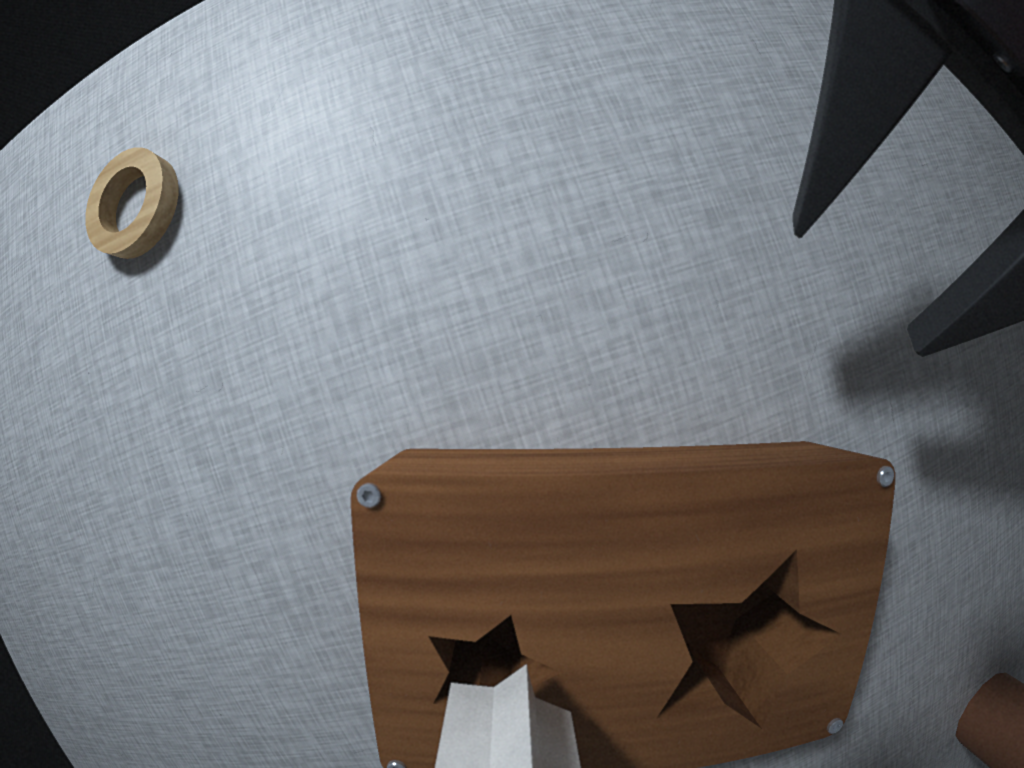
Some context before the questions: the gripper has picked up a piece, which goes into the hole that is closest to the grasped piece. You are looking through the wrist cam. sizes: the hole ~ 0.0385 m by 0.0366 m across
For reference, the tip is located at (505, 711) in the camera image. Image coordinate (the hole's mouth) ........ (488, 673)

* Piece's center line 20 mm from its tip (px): (505, 760)
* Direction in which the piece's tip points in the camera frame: [0.00, -0.02, 1.00]
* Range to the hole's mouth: 15.0 cm
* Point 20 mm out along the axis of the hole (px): (485, 715)
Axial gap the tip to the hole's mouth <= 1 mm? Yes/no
No
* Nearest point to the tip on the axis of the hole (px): (487, 693)
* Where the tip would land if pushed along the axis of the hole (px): (506, 690)
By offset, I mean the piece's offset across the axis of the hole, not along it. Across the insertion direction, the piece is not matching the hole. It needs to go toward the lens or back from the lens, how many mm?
Toward the lens, 6 mm.
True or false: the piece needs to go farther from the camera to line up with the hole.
False
